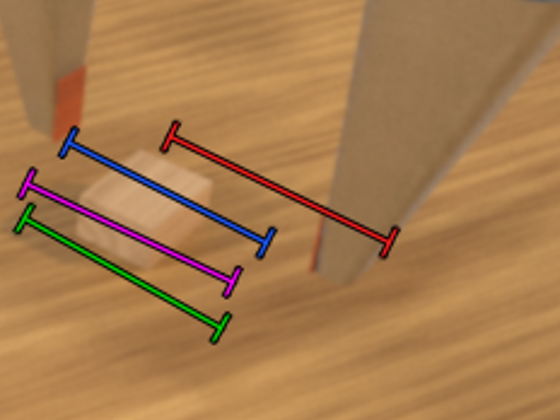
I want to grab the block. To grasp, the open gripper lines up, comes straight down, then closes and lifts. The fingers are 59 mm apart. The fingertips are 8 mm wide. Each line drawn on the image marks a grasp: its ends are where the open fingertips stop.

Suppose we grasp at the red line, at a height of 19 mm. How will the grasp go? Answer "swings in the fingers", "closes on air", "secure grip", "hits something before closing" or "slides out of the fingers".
closes on air
